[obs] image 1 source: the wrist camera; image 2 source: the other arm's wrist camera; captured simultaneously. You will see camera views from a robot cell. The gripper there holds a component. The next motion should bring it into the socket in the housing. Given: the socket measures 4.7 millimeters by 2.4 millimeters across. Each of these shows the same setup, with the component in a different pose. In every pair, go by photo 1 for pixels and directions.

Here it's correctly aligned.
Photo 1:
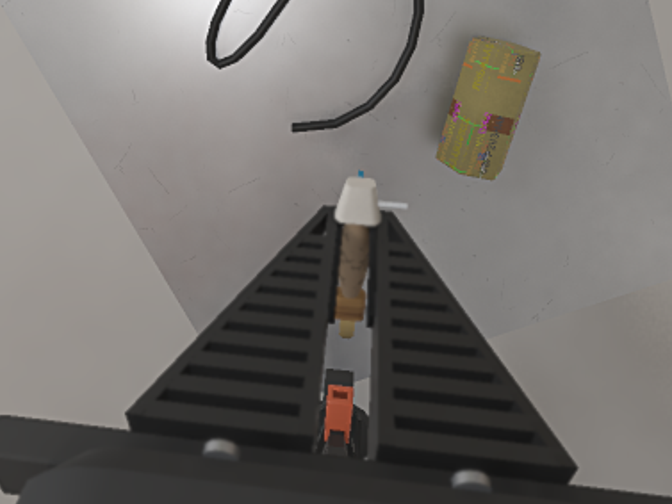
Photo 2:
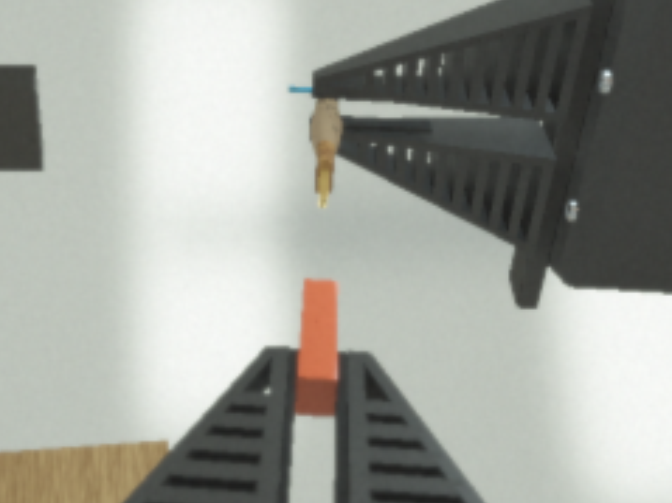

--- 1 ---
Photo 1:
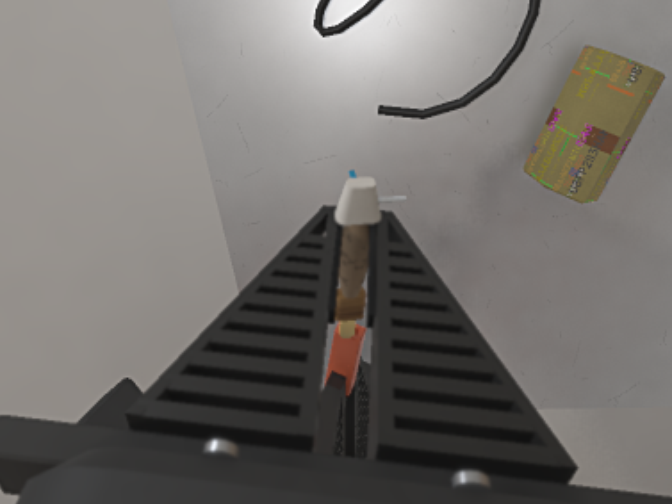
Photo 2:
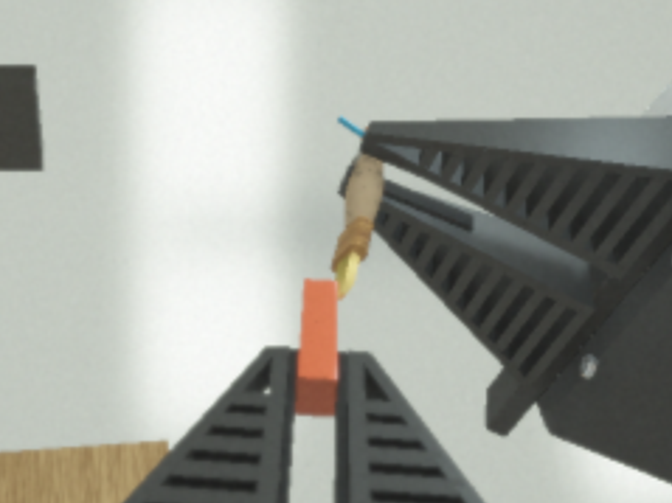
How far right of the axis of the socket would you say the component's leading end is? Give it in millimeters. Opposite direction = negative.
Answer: -0.8
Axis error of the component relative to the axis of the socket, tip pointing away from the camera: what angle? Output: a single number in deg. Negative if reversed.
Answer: 8
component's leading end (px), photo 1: (346, 337)

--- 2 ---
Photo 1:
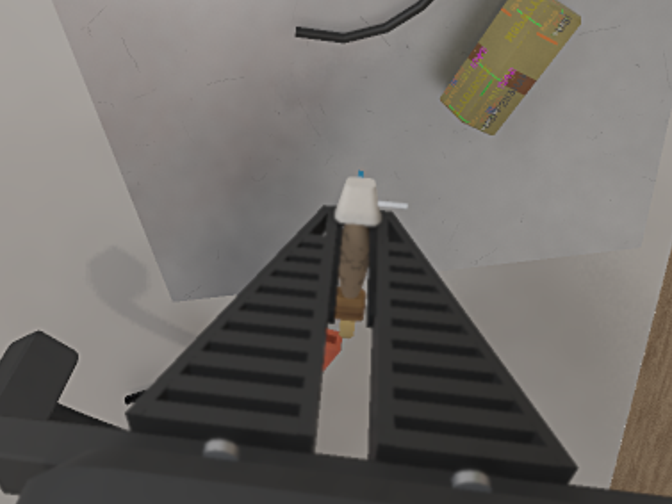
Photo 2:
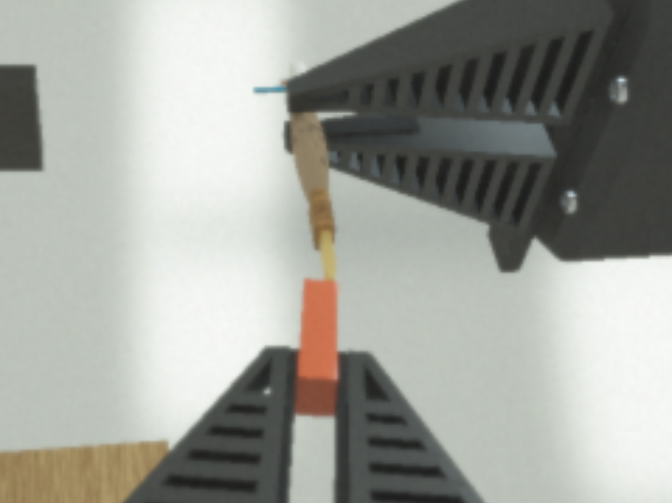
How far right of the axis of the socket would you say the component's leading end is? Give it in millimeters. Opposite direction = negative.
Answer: 2.5
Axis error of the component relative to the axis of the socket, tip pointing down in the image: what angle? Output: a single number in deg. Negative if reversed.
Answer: 12
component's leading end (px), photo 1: (346, 337)
